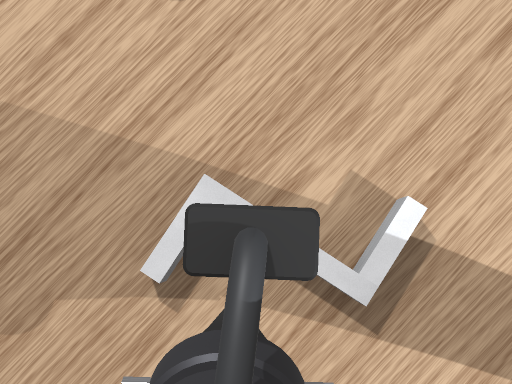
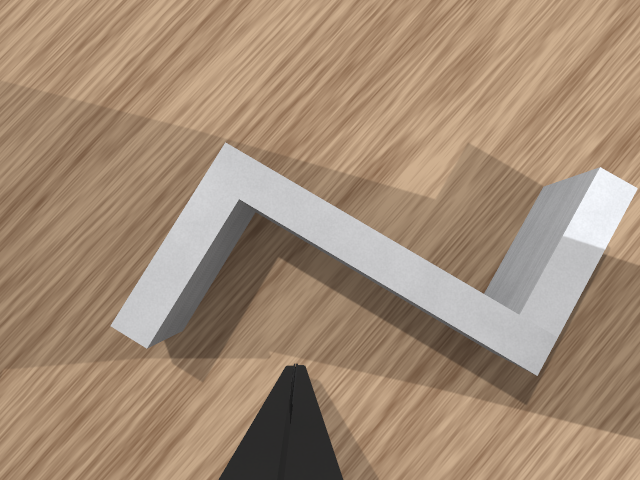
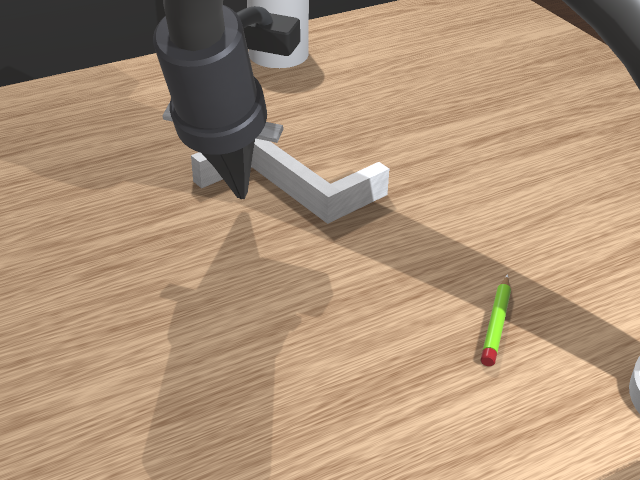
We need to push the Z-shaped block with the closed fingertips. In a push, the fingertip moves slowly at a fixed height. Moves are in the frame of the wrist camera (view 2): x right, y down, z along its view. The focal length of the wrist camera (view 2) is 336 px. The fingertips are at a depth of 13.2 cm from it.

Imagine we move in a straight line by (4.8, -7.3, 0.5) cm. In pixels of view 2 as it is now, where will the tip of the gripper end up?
(413, 188)

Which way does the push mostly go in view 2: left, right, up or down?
up

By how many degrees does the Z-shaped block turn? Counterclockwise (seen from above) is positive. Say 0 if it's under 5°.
0

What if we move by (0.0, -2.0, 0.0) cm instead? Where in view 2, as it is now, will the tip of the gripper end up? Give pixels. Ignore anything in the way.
(296, 322)

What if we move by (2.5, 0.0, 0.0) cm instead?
(359, 372)
